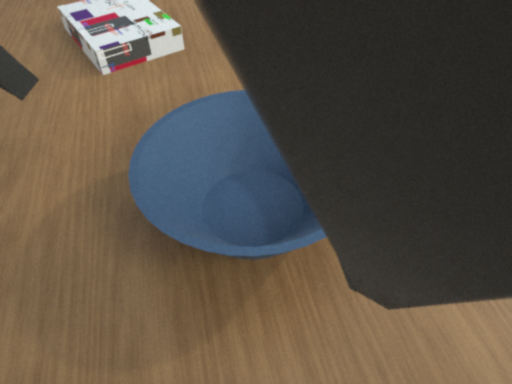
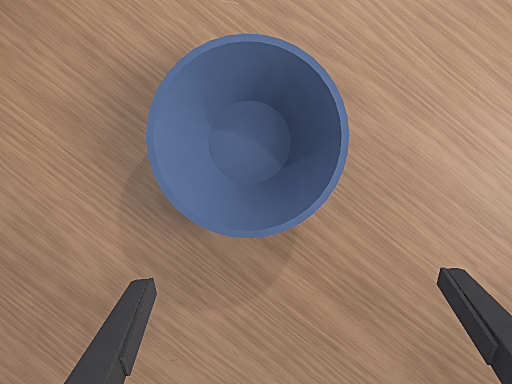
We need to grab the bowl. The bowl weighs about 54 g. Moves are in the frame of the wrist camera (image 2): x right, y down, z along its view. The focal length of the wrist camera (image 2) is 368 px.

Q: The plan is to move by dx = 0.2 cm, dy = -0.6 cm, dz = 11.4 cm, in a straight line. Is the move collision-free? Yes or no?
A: No

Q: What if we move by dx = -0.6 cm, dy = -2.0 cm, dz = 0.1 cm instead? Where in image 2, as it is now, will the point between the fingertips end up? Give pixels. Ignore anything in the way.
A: (278, 220)

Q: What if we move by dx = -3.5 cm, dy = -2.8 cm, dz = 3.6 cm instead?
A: (207, 197)

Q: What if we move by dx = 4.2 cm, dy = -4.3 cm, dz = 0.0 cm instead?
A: (417, 154)

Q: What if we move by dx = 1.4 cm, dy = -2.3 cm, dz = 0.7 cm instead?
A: (333, 212)

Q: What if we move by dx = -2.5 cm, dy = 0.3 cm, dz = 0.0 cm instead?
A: (223, 288)

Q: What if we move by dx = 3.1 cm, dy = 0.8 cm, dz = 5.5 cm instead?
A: (346, 269)

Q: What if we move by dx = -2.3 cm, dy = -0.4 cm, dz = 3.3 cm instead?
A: (233, 253)
